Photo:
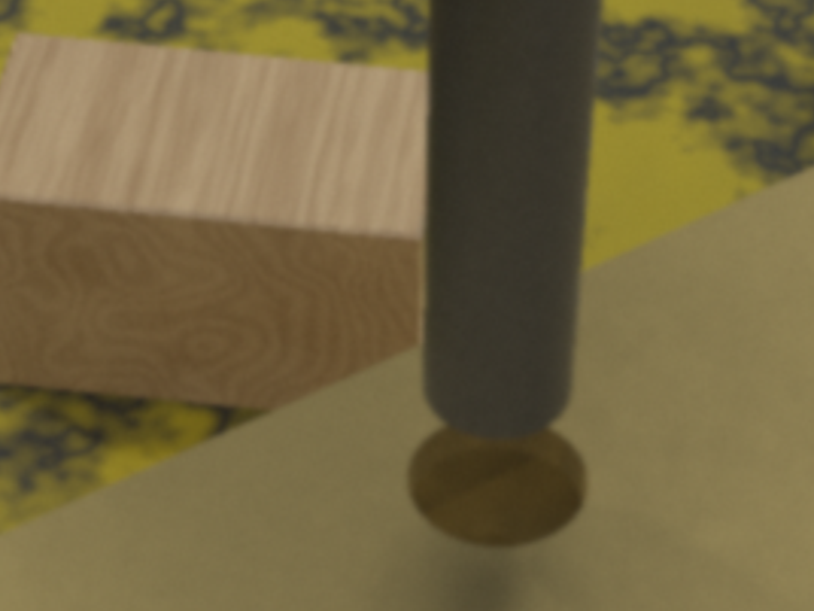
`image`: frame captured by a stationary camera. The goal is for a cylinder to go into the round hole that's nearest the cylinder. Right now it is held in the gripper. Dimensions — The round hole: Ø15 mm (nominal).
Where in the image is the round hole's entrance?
[497, 479]
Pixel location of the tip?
[497, 384]
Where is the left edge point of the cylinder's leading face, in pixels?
[421, 381]
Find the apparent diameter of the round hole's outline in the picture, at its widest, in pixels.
182 px
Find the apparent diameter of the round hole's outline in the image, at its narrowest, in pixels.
132 px
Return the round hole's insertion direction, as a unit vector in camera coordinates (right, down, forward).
[-0.04, 0.66, 0.75]
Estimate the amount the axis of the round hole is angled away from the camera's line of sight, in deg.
43°
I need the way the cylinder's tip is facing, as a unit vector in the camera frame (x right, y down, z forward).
[-0.04, 0.66, 0.75]
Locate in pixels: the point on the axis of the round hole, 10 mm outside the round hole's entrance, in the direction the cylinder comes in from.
[501, 393]
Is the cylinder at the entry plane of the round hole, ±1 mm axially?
no
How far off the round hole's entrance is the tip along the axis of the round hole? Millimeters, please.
12 mm
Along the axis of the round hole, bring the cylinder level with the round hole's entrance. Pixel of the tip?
[492, 485]
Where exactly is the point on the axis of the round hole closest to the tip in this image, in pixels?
[502, 378]
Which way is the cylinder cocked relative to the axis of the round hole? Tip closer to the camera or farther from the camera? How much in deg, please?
0°
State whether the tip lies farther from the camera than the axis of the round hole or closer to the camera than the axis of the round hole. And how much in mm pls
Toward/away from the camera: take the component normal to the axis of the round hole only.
closer, 1 mm
